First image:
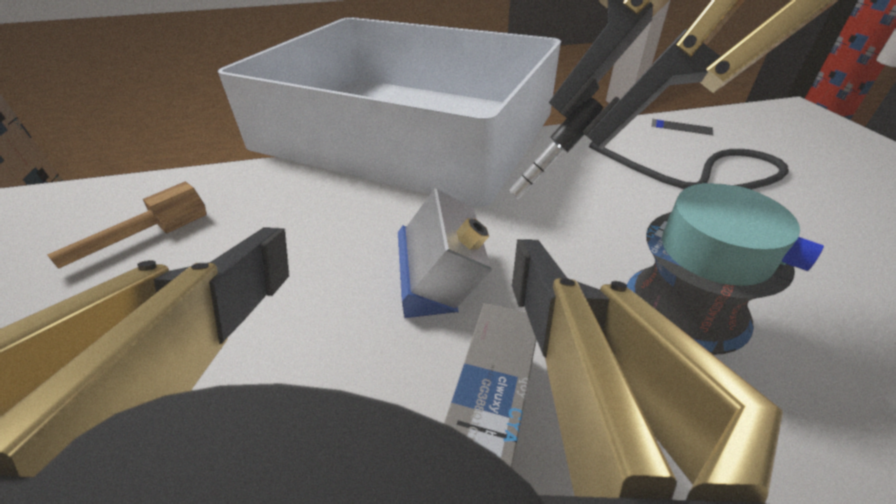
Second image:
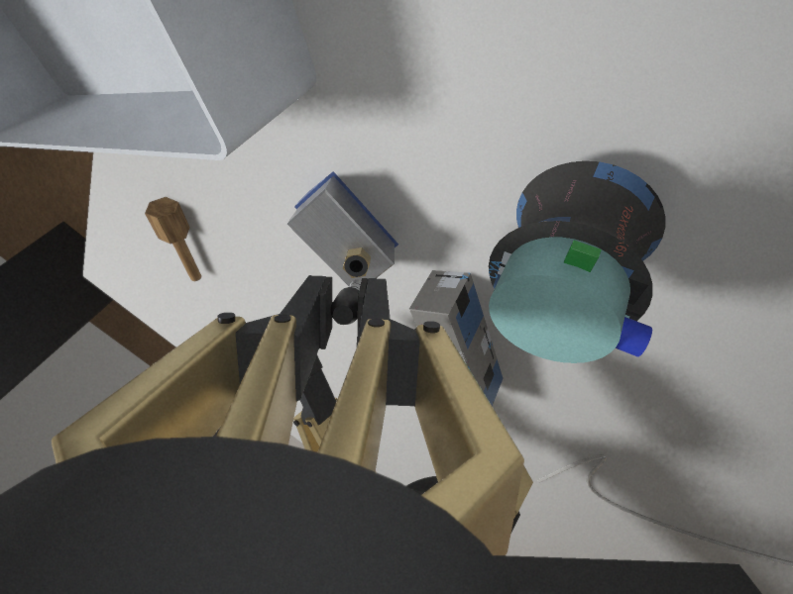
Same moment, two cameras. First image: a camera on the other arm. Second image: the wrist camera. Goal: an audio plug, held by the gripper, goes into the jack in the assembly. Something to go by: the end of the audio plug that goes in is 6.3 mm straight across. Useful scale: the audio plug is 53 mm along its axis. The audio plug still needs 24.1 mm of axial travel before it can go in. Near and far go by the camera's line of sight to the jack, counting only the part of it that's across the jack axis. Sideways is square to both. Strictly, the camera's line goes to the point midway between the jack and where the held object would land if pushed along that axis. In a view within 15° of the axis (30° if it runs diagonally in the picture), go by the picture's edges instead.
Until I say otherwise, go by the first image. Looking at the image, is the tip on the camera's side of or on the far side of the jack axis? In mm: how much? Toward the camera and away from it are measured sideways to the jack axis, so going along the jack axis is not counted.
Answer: 0 mm
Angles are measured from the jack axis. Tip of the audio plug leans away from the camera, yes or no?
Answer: No
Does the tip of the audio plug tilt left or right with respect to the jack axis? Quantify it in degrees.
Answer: Left, 1 degree
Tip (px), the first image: [513, 195]
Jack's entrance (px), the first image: [478, 227]
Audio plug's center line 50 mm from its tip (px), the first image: [591, 108]
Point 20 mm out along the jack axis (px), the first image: [503, 197]
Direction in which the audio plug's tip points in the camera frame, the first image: [-0.64, 0.72, 0.27]
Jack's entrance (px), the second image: [356, 266]
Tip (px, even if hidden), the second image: [357, 285]
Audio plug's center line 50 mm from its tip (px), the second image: [343, 312]
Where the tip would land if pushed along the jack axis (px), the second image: [361, 265]
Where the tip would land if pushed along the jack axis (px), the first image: [482, 230]
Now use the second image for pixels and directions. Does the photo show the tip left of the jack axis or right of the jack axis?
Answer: Right
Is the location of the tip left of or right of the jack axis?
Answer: Right
